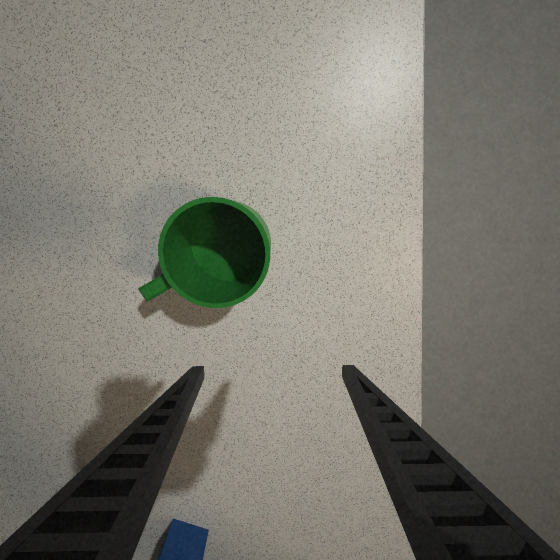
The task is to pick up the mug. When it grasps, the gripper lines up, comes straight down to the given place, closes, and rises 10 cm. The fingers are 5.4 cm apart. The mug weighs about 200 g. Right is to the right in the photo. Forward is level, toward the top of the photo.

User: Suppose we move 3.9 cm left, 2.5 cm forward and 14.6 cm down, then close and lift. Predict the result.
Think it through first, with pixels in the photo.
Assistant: Open fingertips: (190, 258) and (257, 258)
Their height above the table: 4.7 cm
Way in: a finger hits the mug at (263, 268).
Answer: A finger hits the mug on the way in.

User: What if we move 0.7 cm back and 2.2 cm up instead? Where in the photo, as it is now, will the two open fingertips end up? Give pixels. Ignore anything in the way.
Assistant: (191, 424) and (354, 422)
